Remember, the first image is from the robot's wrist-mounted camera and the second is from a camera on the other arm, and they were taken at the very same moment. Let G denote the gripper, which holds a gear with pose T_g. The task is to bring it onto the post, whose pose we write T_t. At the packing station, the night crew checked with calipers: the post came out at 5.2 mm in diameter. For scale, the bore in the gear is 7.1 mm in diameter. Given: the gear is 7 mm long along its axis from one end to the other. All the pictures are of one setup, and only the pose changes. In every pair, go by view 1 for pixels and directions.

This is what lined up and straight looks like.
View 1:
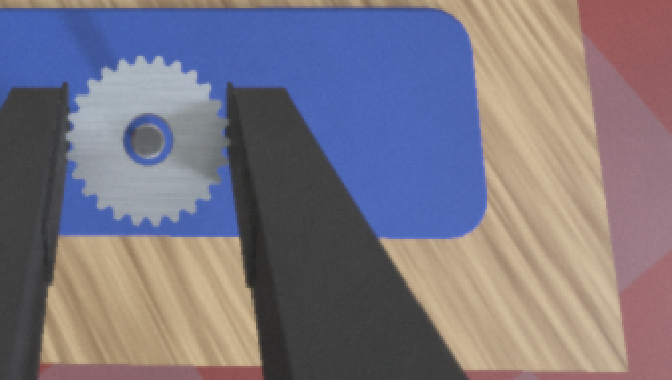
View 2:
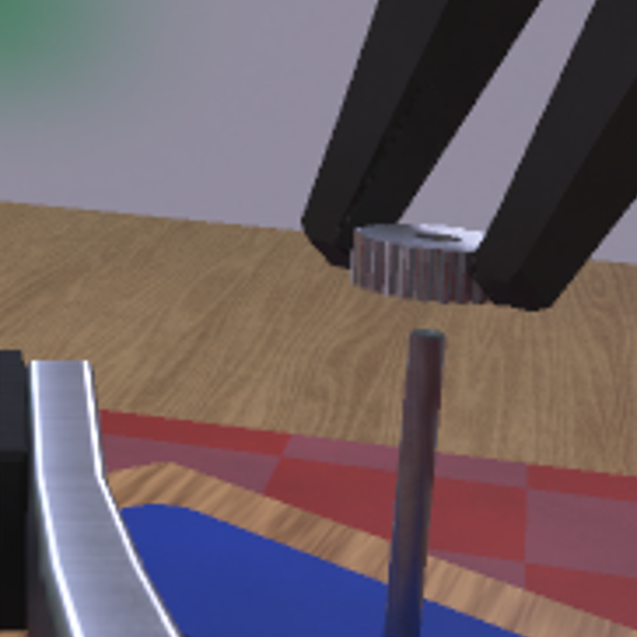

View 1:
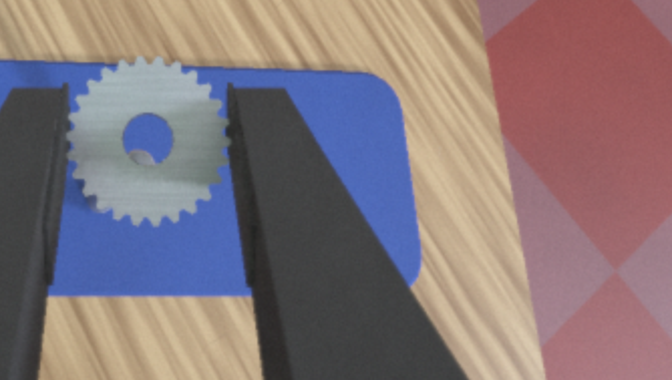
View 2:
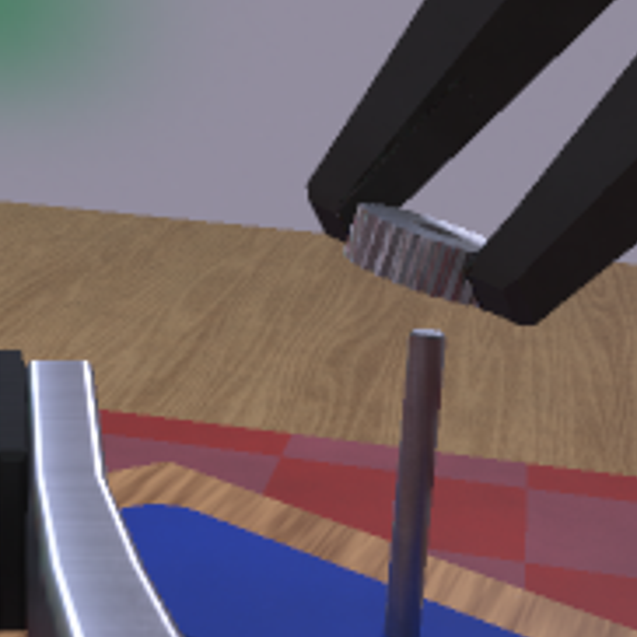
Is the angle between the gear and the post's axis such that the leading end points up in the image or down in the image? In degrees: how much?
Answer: up, 9°
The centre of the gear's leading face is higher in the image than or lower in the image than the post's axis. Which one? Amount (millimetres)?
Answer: higher, 3 mm

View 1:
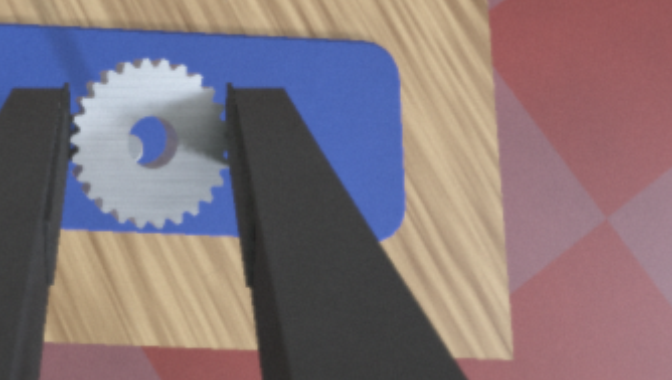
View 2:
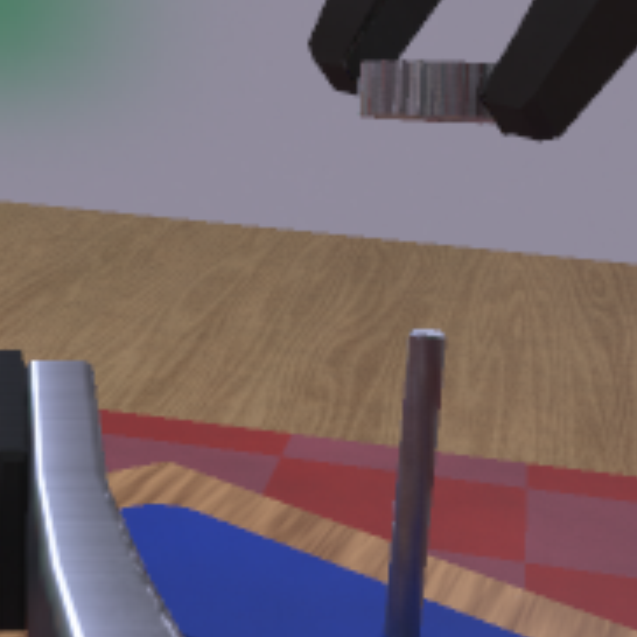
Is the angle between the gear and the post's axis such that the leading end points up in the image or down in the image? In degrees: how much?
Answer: up, 5°
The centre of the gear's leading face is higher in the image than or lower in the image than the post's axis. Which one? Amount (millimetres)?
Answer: higher, 1 mm

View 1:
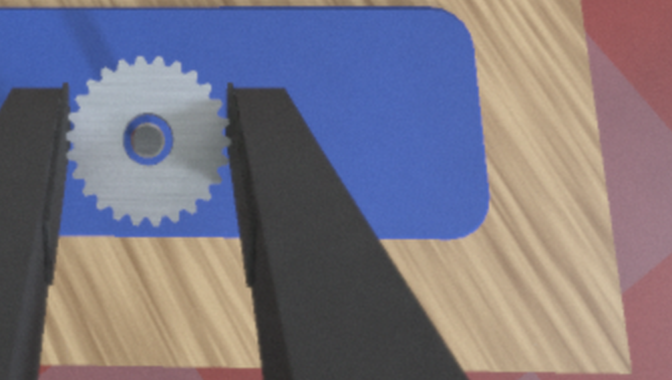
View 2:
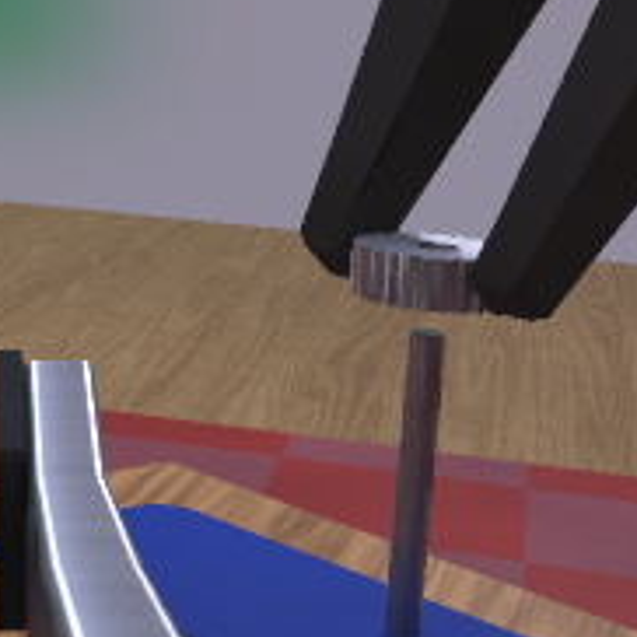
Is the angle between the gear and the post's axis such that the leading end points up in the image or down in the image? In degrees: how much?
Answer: 0°
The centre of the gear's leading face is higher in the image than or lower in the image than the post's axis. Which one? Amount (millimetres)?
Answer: 0 mm
